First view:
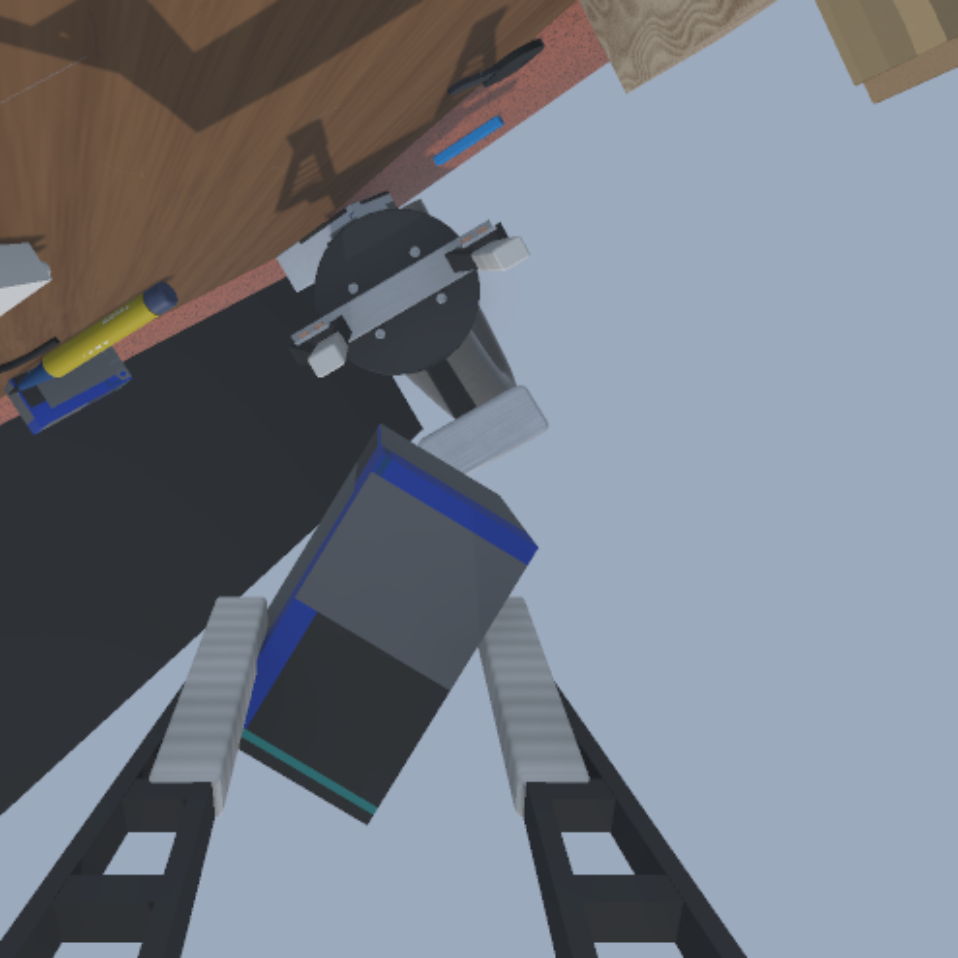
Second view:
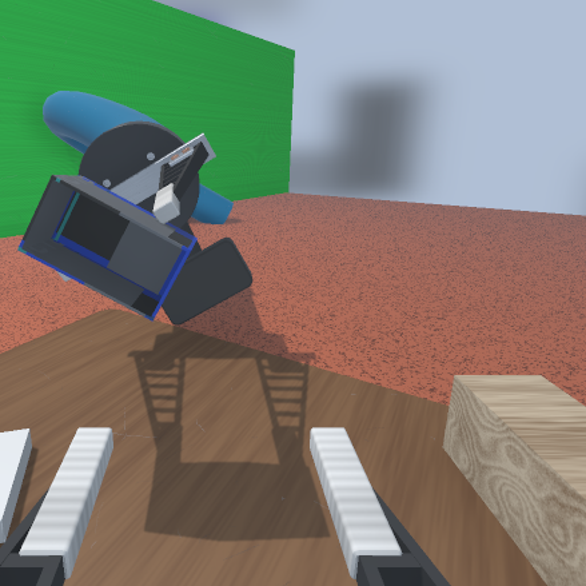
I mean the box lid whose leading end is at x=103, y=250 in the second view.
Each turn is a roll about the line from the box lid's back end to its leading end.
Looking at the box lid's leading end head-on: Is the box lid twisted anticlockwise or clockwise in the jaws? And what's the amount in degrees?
Anticlockwise, 31 deg
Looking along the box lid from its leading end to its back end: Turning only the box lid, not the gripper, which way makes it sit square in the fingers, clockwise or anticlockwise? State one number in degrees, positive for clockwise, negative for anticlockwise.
31
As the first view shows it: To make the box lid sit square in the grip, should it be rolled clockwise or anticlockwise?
Anticlockwise
